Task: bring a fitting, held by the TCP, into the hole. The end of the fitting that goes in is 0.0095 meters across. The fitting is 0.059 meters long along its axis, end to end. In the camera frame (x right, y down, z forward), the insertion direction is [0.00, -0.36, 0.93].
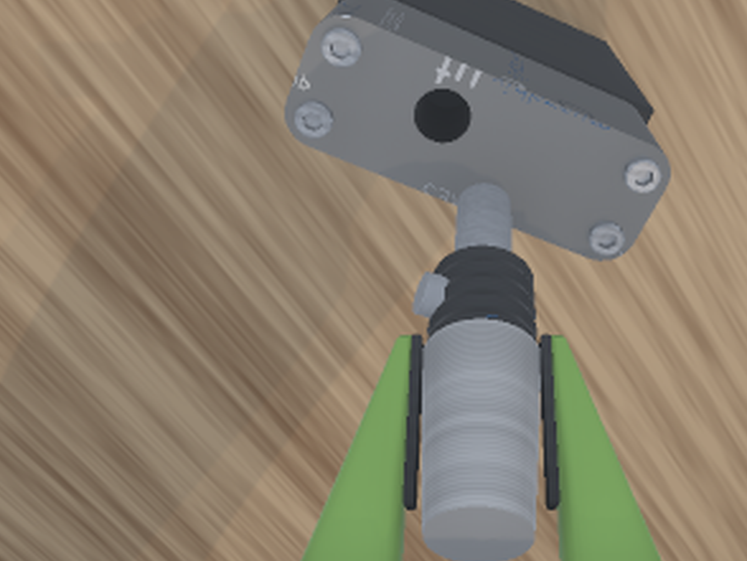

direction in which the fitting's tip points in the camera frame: [0.01, -0.58, 0.82]
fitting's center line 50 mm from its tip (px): (480, 464)
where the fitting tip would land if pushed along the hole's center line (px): (484, 200)
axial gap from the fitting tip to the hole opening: 1 mm
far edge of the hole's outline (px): (441, 142)

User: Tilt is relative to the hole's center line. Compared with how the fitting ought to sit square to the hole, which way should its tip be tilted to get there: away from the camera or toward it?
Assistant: Away from the camera

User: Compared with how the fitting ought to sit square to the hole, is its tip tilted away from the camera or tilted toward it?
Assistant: Toward it
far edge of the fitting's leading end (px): (482, 222)
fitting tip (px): (484, 203)
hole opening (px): (442, 116)

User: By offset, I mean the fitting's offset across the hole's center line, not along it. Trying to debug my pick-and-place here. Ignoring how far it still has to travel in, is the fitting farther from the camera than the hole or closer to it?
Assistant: Farther

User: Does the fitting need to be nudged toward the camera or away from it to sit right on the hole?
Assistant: Toward it

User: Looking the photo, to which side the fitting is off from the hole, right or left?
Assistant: Right

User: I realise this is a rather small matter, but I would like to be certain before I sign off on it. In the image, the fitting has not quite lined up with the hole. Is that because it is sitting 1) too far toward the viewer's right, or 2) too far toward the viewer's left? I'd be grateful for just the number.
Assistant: 1
